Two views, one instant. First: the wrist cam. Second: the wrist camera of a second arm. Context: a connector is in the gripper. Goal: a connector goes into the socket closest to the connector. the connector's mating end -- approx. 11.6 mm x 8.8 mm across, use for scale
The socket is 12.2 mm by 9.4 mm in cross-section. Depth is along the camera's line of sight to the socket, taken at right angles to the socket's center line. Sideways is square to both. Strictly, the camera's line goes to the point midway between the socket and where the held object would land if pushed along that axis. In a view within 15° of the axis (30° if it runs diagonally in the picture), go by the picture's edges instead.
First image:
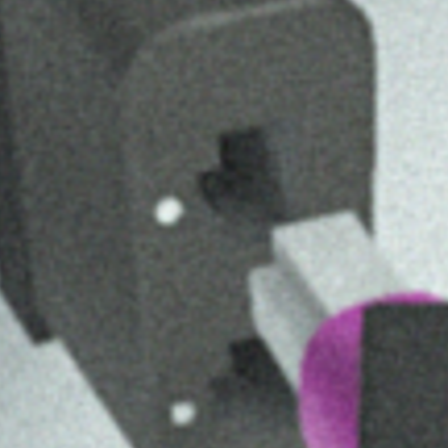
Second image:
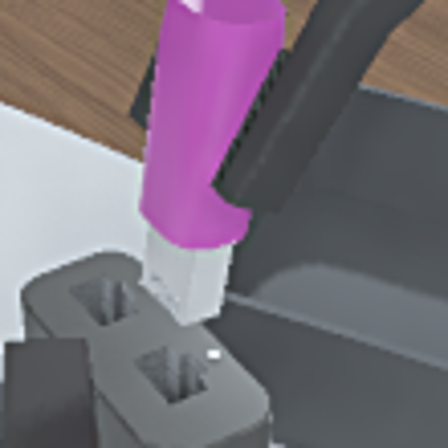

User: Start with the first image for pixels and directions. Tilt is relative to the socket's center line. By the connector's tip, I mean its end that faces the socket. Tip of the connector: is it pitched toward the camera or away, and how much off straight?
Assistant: Away, 6°
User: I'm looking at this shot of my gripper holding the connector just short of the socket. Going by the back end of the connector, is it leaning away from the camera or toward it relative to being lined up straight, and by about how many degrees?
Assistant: Toward the camera, 6°
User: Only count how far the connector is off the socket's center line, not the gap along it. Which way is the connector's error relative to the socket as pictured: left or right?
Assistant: Left
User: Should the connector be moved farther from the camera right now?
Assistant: Yes
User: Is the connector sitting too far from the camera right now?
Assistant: No
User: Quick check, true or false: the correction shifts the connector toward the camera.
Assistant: False
